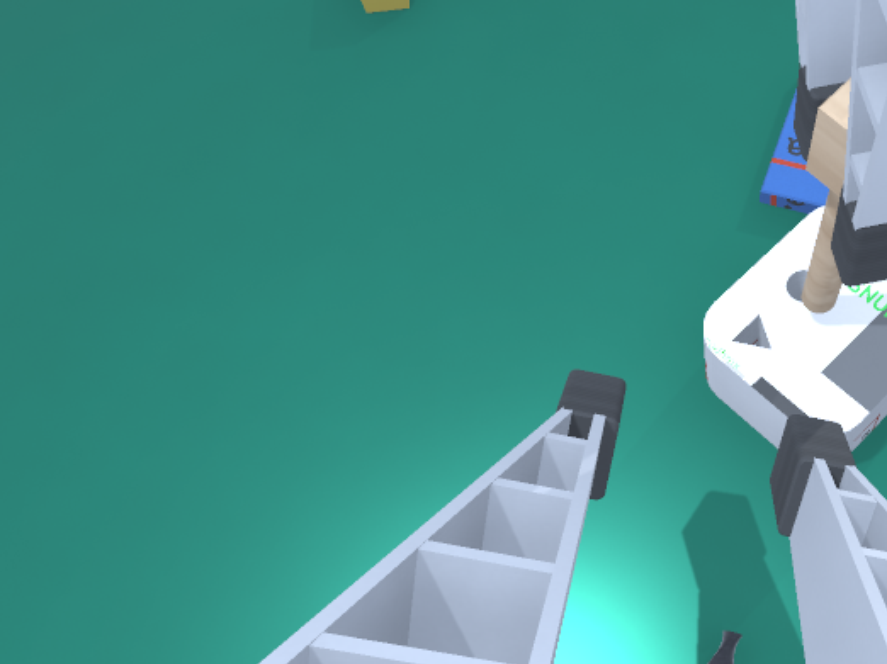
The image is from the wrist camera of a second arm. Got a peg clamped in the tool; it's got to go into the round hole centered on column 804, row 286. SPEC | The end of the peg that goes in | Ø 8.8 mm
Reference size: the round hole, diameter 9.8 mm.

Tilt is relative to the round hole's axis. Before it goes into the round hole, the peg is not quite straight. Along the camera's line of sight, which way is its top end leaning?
Toward the camera

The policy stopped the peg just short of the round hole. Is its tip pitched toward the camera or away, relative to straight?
Its tip is pitched away from the camera.

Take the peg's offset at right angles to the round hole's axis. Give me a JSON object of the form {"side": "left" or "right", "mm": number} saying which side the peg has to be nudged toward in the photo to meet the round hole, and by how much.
{"side": "left", "mm": 4.1}

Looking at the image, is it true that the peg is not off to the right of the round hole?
No

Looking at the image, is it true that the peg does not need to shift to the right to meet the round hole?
Yes

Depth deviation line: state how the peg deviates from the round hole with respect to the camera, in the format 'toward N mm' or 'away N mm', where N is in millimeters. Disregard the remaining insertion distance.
toward 7.6 mm

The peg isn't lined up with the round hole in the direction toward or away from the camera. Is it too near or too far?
Too near

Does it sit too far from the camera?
No.

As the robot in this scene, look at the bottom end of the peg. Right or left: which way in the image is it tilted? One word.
left

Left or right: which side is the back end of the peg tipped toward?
Right
